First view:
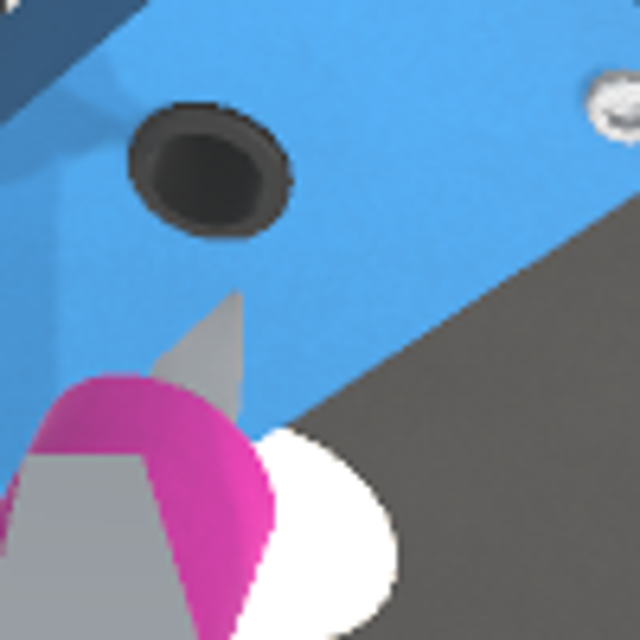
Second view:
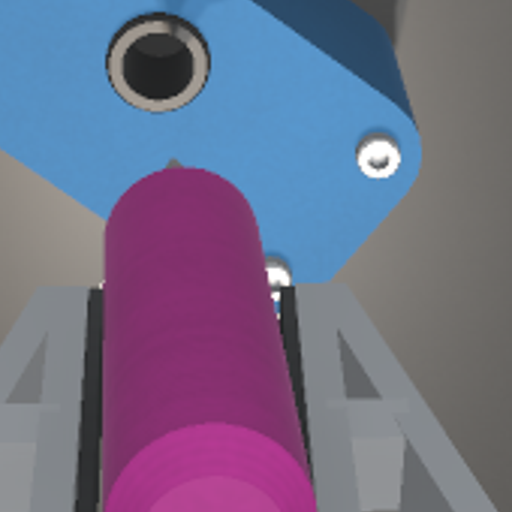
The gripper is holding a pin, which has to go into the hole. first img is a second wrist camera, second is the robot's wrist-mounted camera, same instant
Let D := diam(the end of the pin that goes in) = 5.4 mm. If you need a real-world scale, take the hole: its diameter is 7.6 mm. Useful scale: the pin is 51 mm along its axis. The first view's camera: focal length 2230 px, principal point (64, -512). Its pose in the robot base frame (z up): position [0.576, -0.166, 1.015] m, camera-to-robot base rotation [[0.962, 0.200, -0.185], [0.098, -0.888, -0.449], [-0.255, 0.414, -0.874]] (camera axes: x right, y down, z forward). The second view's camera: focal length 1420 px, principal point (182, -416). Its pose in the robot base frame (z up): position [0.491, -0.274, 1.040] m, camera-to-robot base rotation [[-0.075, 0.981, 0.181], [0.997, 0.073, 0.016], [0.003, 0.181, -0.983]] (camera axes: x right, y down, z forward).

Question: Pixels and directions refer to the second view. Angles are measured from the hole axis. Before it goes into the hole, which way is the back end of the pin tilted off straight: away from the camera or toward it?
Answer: The back end is tilted 7° toward the camera.

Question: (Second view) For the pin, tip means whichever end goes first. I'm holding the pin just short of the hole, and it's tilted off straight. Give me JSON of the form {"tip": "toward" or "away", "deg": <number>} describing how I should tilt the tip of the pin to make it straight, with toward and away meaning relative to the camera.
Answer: {"tip": "toward", "deg": 7}

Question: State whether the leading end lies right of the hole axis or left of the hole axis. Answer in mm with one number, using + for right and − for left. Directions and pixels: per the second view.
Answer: 2

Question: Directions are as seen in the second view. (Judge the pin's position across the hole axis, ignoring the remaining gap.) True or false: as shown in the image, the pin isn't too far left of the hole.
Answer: True

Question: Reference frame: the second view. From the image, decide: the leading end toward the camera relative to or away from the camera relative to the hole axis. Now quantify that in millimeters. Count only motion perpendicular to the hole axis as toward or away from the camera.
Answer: away, 4 mm

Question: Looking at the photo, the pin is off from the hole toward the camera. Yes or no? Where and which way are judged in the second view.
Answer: No
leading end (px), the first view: (237, 296)
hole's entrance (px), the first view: (206, 180)
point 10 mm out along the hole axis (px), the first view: (174, 292)
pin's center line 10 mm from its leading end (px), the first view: (184, 413)
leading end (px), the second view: (173, 162)
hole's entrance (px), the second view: (158, 66)
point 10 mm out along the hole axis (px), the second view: (156, 119)
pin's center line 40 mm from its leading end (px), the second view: (201, 435)
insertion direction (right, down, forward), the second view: [0.00, -0.18, 0.98]
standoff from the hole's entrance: 11 mm
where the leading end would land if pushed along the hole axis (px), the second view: (173, 101)
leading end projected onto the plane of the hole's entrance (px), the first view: (268, 173)

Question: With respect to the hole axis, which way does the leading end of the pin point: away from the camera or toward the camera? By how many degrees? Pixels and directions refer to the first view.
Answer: away, 2°

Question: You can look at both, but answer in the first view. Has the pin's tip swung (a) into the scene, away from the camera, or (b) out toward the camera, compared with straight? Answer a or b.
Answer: a
